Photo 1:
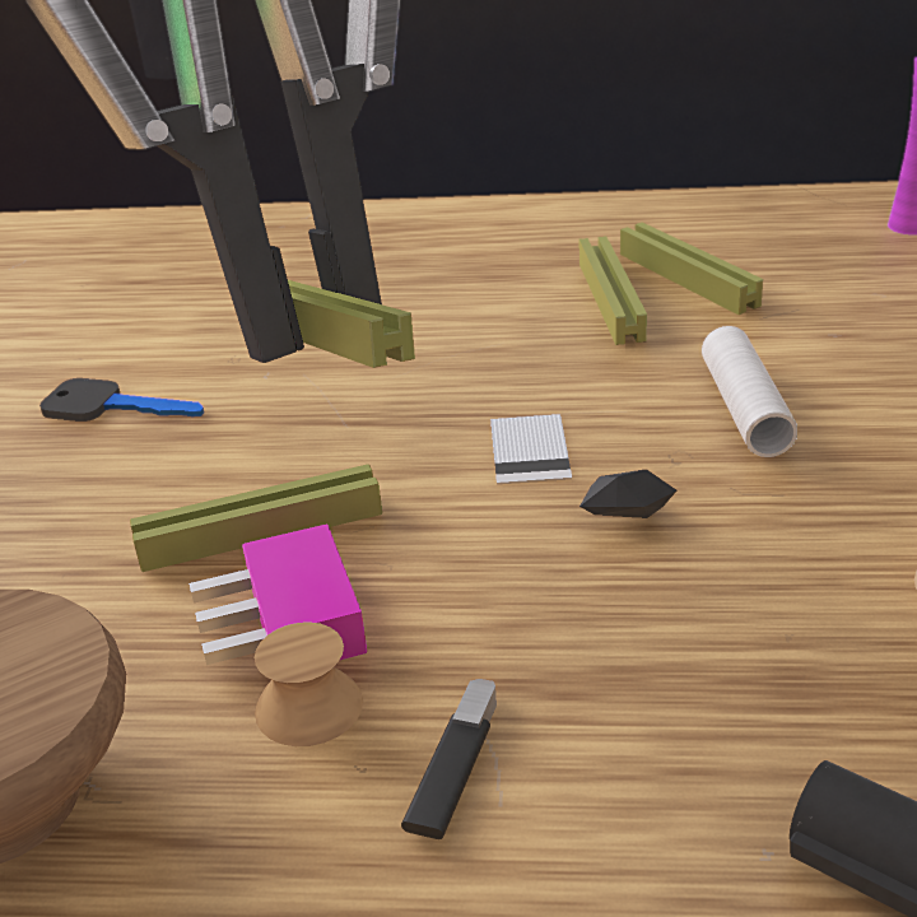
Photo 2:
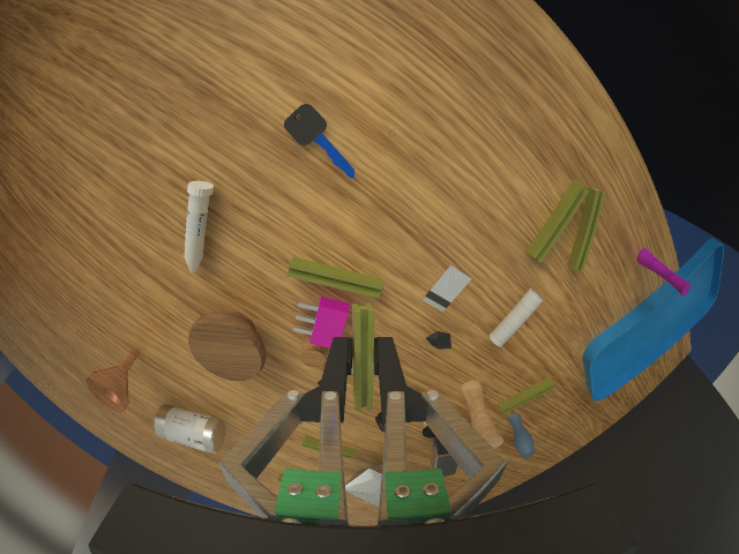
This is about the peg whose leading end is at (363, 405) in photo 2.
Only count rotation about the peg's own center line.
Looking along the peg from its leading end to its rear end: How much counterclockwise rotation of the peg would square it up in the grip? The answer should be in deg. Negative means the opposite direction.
8
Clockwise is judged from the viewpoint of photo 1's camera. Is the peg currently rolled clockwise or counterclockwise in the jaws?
Clockwise
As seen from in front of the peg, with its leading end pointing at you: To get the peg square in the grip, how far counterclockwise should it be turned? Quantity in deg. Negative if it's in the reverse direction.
8
